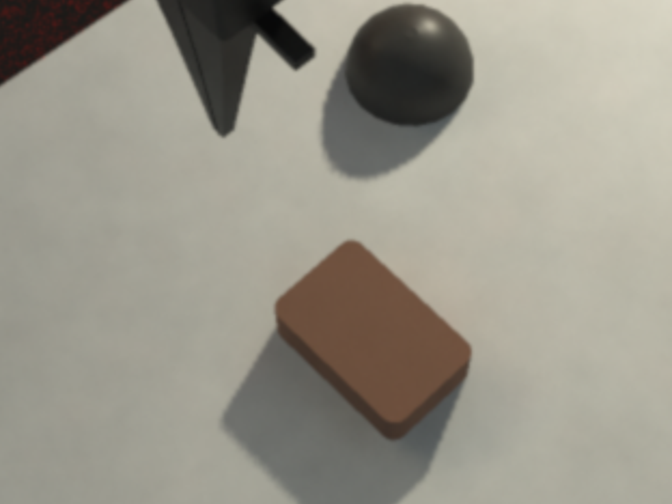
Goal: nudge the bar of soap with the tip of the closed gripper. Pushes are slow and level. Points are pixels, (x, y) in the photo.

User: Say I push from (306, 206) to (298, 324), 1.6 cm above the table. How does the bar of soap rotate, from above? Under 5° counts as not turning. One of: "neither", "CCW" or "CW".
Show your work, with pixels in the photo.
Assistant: In the photo, it goes mostly down.
The center of mass is at (372, 339).
The push's line passes left of the center of mass.
Pushing down, left of the center of mass, turns it counterclockwise.
Answer: CCW
